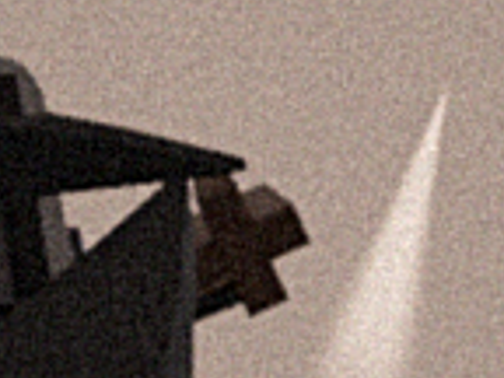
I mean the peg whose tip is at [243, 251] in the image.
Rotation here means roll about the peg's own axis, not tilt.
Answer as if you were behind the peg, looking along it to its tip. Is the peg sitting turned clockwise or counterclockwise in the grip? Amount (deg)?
16° clockwise
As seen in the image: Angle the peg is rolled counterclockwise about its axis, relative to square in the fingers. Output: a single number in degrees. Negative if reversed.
16
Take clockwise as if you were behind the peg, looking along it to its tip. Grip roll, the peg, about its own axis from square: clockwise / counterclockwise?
Clockwise
